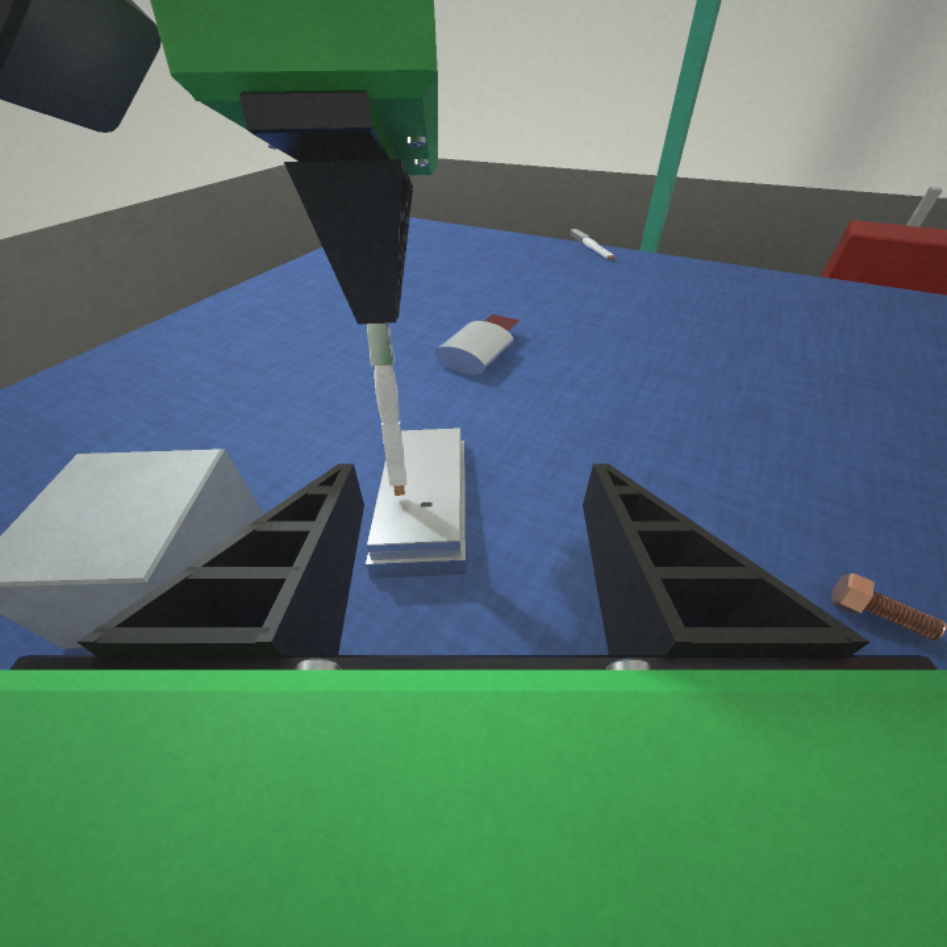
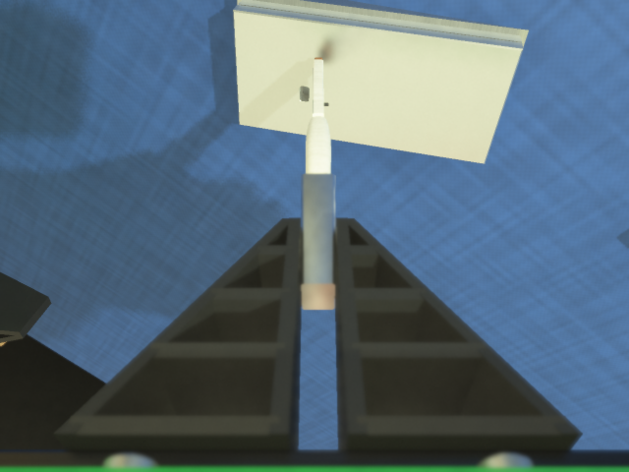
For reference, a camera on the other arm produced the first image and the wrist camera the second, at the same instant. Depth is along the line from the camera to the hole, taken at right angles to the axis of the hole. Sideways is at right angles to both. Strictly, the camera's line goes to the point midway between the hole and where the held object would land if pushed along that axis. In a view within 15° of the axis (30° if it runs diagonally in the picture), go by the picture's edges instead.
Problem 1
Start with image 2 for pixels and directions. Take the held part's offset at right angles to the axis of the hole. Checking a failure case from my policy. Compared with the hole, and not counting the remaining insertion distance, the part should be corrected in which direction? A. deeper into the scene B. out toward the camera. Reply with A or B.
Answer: A
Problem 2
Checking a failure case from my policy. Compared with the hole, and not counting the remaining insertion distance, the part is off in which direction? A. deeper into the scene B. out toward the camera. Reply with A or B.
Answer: B
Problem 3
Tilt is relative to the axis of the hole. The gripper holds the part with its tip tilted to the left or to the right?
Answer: The tip is tilted to the left.
